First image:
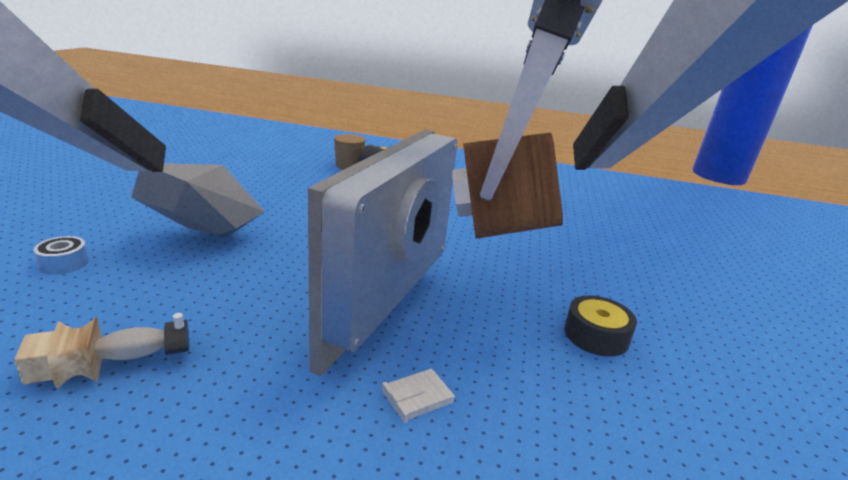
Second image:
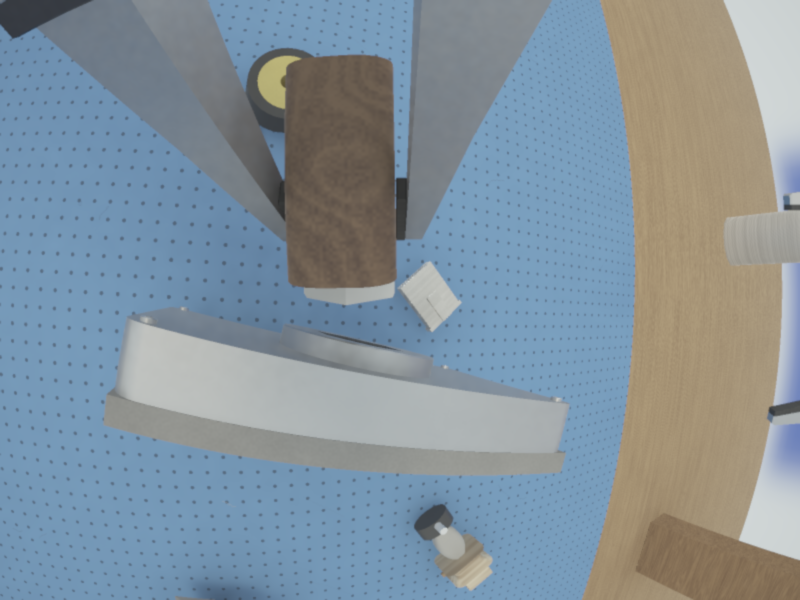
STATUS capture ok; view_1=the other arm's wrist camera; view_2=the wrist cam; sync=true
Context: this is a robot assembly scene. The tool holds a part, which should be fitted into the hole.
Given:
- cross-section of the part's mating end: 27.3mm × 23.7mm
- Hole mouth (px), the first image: (422, 221)
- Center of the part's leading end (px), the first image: (455, 193)
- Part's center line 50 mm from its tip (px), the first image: (544, 181)
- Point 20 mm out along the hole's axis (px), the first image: (455, 230)
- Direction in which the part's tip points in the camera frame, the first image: [-0.99, 0.13, 0.11]
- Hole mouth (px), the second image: (358, 341)
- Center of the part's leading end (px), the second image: (351, 290)
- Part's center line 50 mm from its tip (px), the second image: (348, 106)
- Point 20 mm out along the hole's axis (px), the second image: (372, 281)
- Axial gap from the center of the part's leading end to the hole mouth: 13.6 mm
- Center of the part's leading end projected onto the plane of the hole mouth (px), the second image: (340, 339)
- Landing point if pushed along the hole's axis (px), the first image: (433, 188)
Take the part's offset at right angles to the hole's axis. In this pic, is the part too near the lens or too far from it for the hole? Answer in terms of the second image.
Too near
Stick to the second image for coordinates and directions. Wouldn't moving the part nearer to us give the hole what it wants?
No
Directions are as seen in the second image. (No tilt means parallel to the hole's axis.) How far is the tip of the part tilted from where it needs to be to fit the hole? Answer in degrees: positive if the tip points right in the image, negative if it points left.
+14°
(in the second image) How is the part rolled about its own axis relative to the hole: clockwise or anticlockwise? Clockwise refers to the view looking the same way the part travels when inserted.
Clockwise
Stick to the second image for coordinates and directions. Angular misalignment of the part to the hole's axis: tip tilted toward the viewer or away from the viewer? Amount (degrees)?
Away, 21°
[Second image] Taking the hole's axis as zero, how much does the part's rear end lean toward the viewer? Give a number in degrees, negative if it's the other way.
21
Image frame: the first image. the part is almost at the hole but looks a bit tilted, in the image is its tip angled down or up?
its tip is angled down.
